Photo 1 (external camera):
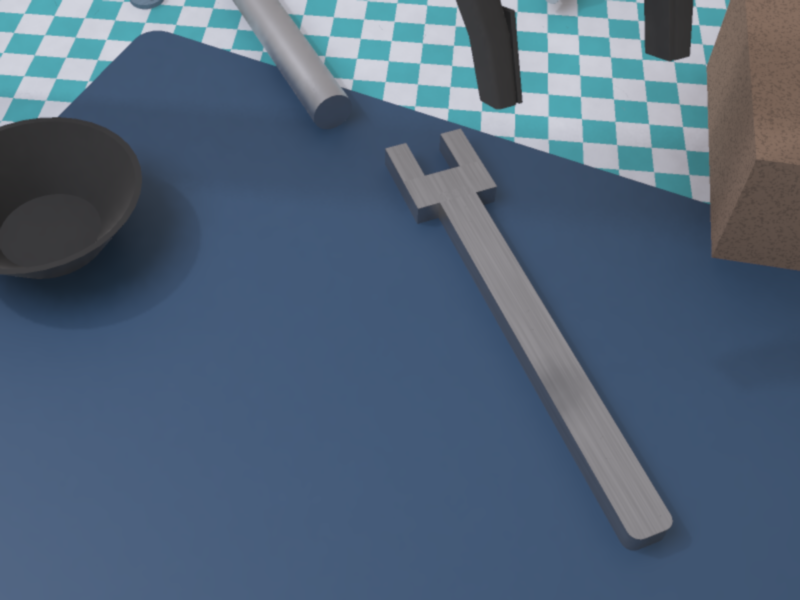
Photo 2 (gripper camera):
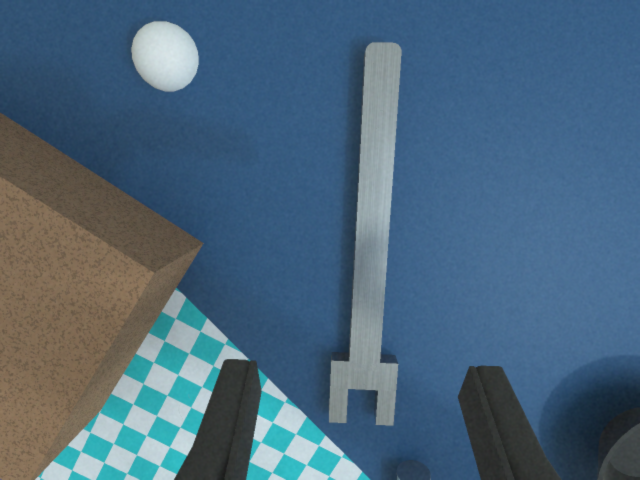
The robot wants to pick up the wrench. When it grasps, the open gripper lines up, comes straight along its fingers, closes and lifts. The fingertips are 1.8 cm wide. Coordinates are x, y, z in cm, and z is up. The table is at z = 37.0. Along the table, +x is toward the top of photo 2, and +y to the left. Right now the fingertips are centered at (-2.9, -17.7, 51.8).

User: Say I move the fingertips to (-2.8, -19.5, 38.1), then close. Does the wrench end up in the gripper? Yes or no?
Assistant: Yes
